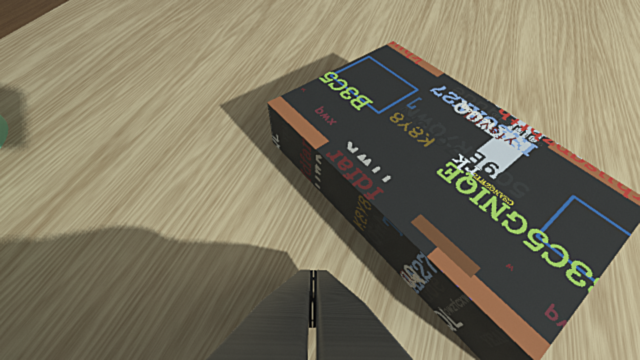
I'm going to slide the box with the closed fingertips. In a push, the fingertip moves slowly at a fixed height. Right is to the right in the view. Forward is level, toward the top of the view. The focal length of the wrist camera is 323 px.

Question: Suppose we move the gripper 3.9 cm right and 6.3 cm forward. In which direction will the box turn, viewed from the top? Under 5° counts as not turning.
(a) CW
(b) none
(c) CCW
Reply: a
